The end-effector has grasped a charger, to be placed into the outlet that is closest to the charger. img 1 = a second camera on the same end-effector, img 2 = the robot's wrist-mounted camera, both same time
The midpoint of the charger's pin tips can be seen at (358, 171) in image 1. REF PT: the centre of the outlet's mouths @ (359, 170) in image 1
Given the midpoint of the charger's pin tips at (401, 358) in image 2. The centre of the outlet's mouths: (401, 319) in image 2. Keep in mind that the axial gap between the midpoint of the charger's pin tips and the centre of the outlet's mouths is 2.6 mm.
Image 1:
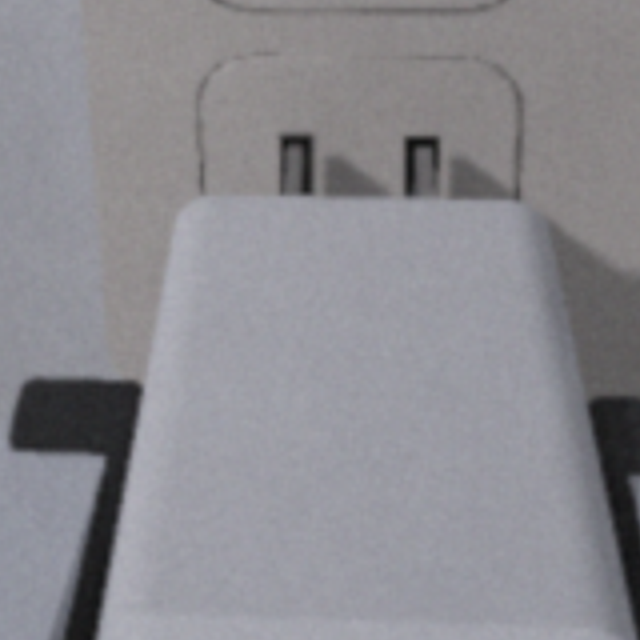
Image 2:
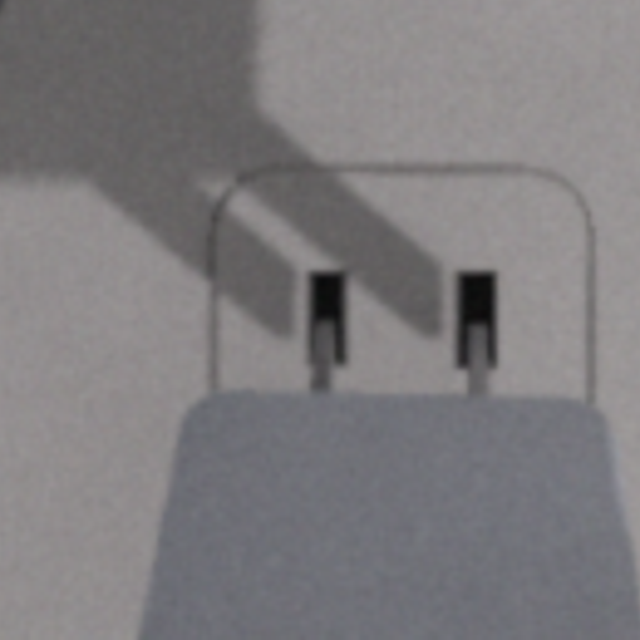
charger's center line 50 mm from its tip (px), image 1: (363, 579)
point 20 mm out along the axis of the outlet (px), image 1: (357, 292)
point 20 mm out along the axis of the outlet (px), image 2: (401, 493)
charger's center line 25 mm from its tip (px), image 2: (395, 591)
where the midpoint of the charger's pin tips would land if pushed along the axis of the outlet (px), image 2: (401, 337)
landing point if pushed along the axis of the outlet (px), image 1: (359, 157)

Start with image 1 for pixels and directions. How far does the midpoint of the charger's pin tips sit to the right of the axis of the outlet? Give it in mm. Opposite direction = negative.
0.0

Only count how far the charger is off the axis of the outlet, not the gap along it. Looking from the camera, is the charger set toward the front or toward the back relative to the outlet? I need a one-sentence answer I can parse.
It is set toward the front.

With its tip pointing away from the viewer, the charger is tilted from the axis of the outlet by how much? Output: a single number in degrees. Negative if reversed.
-1

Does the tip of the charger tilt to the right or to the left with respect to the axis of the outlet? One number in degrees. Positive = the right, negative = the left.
-1
